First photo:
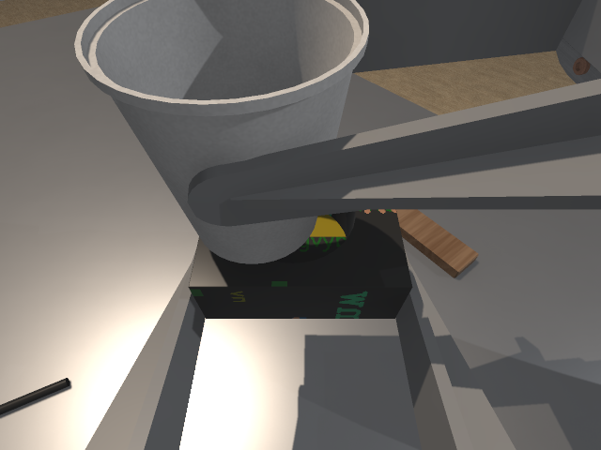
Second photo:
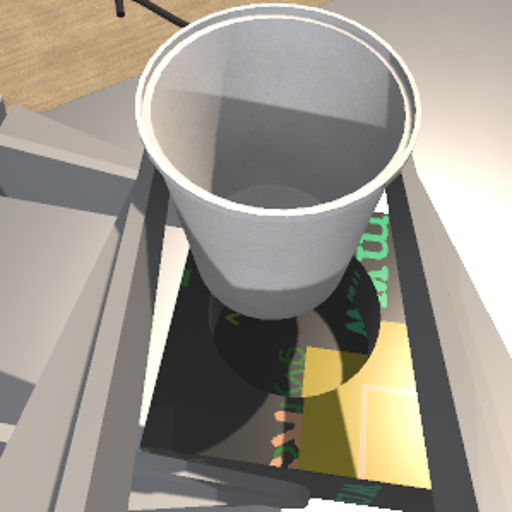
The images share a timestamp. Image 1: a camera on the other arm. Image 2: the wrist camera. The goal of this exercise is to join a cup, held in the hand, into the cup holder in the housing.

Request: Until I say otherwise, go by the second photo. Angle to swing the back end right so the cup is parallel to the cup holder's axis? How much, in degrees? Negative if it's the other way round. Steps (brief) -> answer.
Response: Leading end at [271, 246]
50 mm back along its center line: [278, 117]
If it were straight, that would be at [278, 117]
The difference has a component of 0.0 px right
At about 5.13 px/mm, that's 0.0 / 5.13 = 0.0 mm
Its back end leans asin(0.0 / 50) = 0° that way
So: 0
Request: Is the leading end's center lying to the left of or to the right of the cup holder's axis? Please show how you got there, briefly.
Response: Leading end at [271, 246], cup holder at [294, 306]
Gap along the axis ≈ 8.3 mm
Pushed straight in, it lands at [271, 262]
Its miss has a component of 27.3 px left
Scale that way ≈ 3.9 px/mm
Offset = 27.3 / 3.9 = 7.0 mm
So: Left
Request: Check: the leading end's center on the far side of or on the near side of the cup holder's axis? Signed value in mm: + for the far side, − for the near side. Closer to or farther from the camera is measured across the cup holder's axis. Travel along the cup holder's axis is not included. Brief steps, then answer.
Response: The second photo: leading end at [271, 246], cup holder at [294, 306]
The first photo: leading end at [256, 211], cup holder at [293, 209]
Let g be the gap along the axis, d the offset away from the second photo's camera, and s the offset to the right in the second photo
s ≈ -7.0 mm
In the second photo it looks 13.8 mm out along the axis: 0.41 g + 0.91 d + 0.05 s = 13.8
In the first photo it looks -0.3 mm out along the axis: 0.63 g - 0.01 d + 0.77 s = -0.3
Solving: g = 8.3 mm, d = 11.8 mm
So: 11.8
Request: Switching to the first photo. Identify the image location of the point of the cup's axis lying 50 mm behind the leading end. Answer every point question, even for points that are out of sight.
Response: [232, 56]
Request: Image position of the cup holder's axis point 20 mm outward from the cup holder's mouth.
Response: [292, 168]
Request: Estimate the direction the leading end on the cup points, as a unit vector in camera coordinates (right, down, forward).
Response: [0.00, 0.60, 0.80]
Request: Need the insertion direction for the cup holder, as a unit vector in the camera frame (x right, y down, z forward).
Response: [0.00, 0.60, 0.80]
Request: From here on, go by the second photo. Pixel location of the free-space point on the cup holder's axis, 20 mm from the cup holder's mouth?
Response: [299, 268]
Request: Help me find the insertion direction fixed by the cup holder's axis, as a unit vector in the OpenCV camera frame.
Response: [-0.04, 0.67, 0.74]
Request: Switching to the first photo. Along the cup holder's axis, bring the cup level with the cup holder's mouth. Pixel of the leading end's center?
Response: [259, 227]
